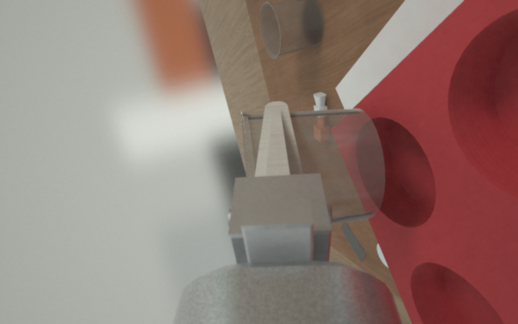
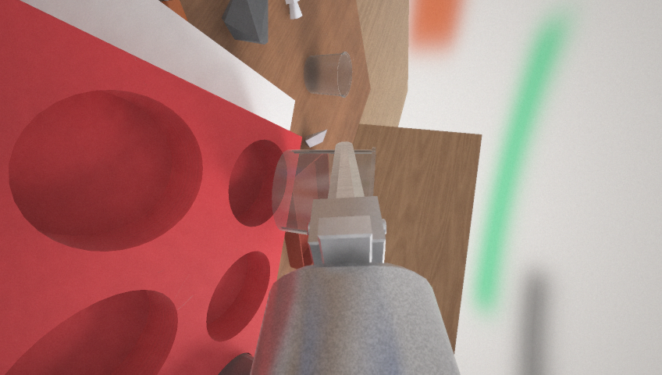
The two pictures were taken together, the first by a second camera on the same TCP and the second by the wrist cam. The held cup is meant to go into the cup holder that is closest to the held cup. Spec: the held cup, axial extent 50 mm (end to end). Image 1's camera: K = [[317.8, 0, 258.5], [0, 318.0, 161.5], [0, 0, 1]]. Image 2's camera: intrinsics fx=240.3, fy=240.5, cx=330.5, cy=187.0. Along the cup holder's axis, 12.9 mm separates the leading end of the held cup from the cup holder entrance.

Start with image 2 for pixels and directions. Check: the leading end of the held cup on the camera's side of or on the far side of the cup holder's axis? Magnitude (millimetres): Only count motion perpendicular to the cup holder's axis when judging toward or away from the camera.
Far side, 8.3 mm

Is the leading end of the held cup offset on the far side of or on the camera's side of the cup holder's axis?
Far side

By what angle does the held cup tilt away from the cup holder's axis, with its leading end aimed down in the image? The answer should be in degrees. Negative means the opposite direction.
8

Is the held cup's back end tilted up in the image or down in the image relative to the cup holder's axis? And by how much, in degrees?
Up, 8 deg

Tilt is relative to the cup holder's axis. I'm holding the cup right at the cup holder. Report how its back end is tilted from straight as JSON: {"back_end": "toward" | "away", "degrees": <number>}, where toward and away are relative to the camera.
{"back_end": "away", "degrees": 12}
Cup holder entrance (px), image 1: (389, 172)
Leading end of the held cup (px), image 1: (359, 163)
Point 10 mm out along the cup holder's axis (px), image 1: (370, 179)
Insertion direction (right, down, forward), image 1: [0.93, -0.29, 0.23]
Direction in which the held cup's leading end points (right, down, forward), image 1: [0.99, -0.11, 0.07]
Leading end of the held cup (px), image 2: (288, 190)
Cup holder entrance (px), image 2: (262, 183)
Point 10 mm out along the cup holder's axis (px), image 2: (276, 186)
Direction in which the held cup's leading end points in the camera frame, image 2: [-0.99, -0.07, 0.16]
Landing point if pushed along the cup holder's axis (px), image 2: (270, 186)
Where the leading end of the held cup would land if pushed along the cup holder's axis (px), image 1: (383, 155)
